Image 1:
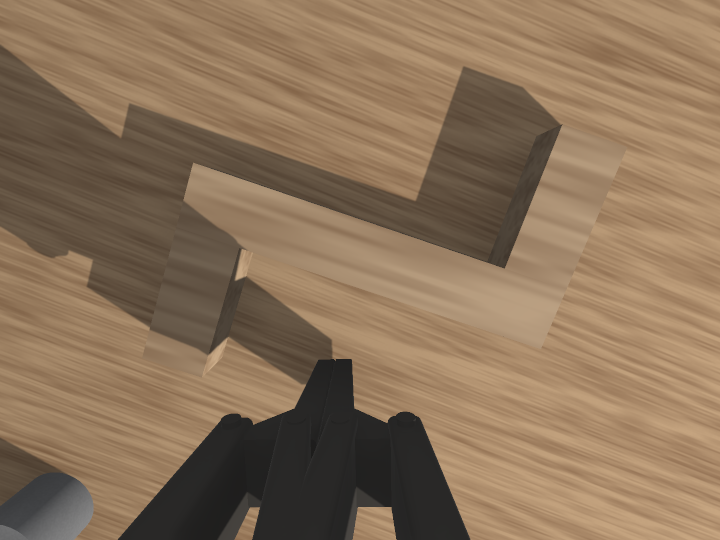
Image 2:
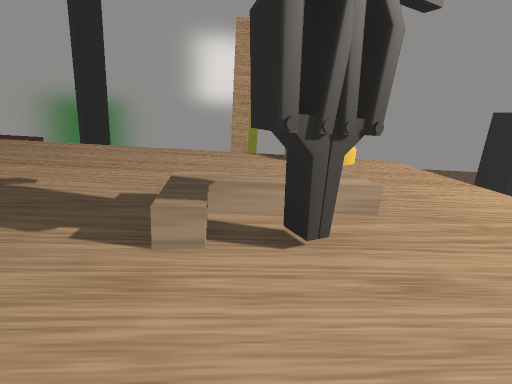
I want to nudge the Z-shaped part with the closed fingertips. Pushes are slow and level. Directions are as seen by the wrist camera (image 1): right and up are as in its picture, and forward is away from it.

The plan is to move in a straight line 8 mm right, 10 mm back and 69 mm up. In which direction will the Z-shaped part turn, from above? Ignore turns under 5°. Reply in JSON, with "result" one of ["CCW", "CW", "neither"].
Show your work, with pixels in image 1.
The push goes from (335, 382) to (359, 176).
In image 1, it goes mostly up.
The center of mass is at (371, 255).
The push's line passes left of the center of mass.
Pushing up, left of the center of mass, turns it clockwise.
Answer: {"result": "CW"}
